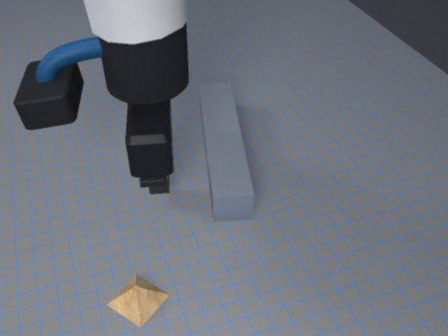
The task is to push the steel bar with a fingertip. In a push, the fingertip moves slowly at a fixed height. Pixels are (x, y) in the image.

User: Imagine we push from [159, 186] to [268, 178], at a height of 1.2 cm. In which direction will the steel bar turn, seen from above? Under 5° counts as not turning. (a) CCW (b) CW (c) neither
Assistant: a
